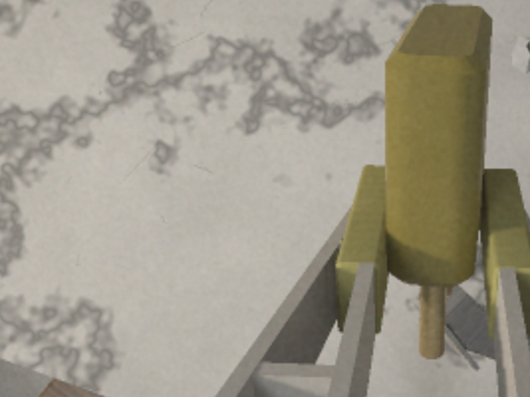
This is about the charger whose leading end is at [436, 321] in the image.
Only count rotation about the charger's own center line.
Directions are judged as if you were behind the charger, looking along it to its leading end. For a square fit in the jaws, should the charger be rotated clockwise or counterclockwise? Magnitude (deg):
Counterclockwise, 5°
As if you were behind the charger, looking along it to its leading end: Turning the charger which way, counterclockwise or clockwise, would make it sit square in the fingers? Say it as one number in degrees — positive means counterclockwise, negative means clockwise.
5
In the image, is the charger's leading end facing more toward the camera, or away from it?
Away
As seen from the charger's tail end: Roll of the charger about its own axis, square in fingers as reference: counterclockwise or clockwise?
Clockwise
